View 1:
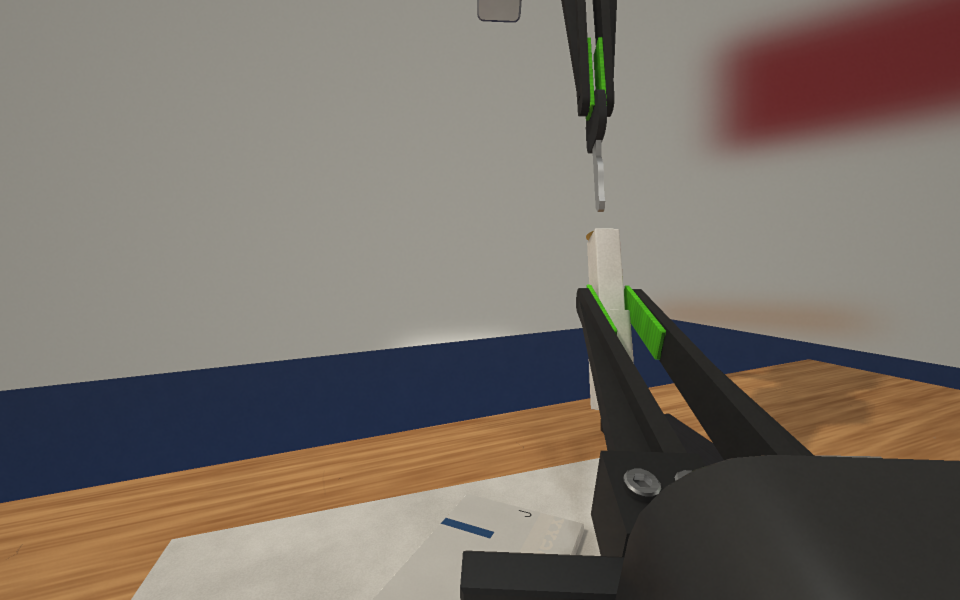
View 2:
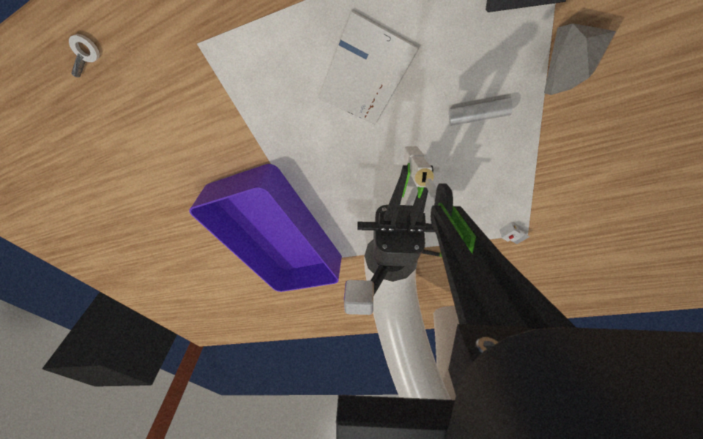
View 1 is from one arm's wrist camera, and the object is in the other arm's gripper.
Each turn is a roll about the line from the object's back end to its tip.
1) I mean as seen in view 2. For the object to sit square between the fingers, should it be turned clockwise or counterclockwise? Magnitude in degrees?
0°
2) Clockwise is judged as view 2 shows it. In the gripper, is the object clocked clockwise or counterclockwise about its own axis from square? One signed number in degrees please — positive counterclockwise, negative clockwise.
0
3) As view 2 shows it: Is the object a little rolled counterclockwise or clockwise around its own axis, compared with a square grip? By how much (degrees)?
0°
